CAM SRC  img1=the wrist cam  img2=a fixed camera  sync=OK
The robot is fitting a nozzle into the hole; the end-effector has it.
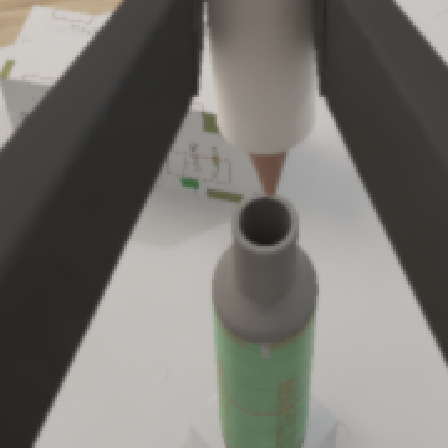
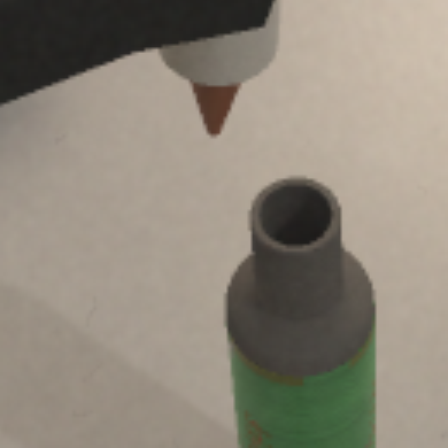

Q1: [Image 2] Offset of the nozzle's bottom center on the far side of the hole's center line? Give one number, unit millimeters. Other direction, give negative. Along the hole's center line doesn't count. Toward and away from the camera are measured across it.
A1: -4.3
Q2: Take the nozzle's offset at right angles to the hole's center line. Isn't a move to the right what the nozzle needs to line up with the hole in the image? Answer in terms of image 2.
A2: Yes
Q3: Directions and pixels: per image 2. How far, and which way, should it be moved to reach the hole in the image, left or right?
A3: 12.0 mm right
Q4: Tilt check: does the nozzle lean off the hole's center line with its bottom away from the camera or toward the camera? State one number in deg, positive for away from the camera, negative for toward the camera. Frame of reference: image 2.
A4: -4
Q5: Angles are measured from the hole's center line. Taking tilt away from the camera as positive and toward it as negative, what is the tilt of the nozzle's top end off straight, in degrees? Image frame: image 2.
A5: +4°
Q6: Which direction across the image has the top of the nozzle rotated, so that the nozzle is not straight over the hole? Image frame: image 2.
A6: Right
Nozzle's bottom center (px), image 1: (270, 191)
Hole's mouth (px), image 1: (265, 221)
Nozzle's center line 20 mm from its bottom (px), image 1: (266, 121)
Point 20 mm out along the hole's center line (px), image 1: (265, 172)
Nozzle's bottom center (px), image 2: (213, 130)
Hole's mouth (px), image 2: (295, 214)
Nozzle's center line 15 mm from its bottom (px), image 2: (216, 68)
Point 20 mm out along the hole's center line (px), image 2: (292, 149)
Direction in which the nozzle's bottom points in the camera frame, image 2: [-0.06, 0.62, 0.78]
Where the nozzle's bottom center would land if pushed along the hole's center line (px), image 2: (224, 242)
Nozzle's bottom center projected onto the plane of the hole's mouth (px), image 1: (269, 276)
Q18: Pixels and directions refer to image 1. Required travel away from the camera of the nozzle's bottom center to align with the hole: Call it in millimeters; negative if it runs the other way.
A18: +12.7
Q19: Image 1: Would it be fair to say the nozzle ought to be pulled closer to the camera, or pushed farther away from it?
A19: pushed
